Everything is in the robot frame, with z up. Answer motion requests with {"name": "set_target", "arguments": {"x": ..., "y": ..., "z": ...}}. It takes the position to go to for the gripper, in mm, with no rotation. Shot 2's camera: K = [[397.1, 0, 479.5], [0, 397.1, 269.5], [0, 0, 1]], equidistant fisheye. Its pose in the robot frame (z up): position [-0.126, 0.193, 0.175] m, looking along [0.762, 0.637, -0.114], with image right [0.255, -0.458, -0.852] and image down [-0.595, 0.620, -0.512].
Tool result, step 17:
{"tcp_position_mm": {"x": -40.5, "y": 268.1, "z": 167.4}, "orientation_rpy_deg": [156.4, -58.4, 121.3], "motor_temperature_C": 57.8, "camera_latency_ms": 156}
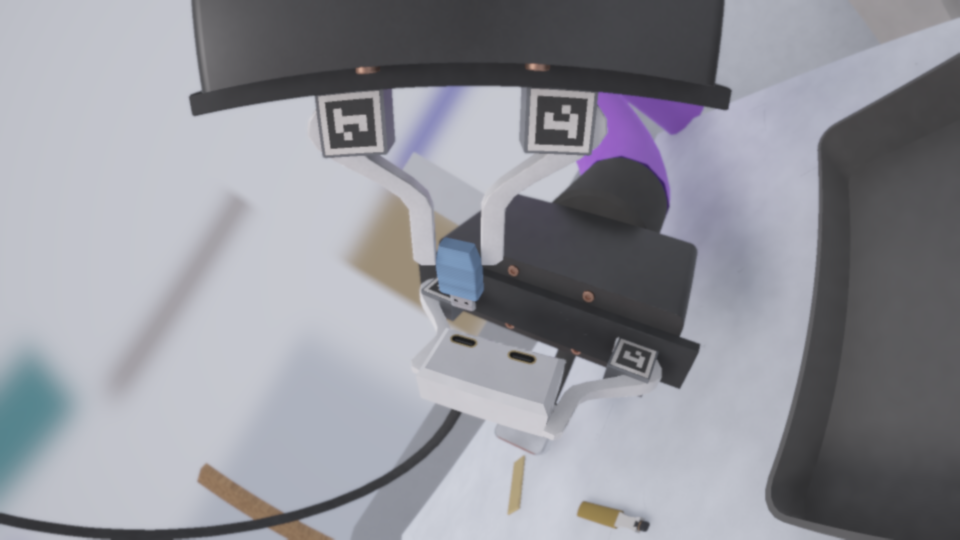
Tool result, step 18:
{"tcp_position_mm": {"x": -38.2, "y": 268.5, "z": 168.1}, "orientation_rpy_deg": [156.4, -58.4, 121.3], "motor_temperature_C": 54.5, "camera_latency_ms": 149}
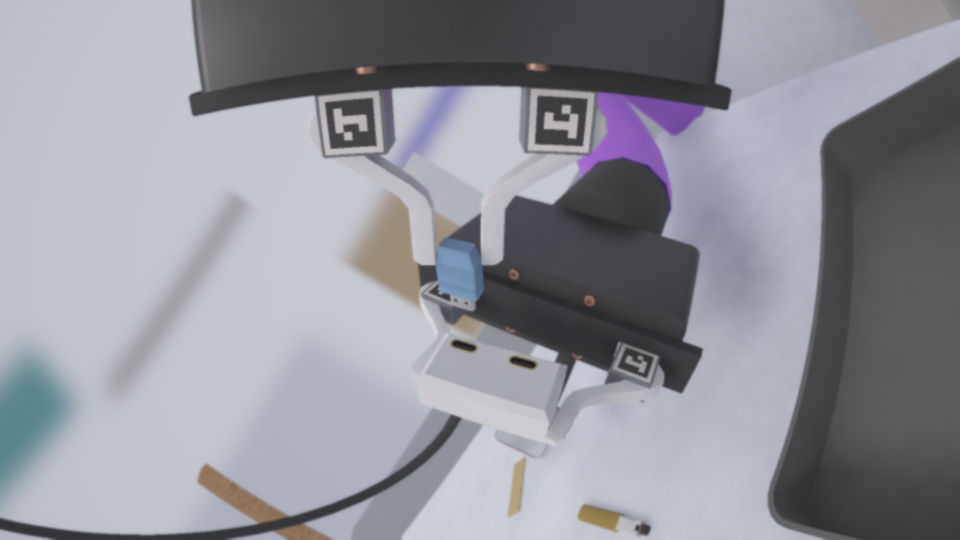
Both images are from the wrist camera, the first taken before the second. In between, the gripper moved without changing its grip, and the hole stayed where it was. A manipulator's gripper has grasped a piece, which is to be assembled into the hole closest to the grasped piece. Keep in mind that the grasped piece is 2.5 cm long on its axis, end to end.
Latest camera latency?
149 ms
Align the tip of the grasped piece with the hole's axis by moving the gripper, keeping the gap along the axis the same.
{"name": "set_target", "arguments": {"x": -39.8, "y": 268.6, "z": 168.3}}
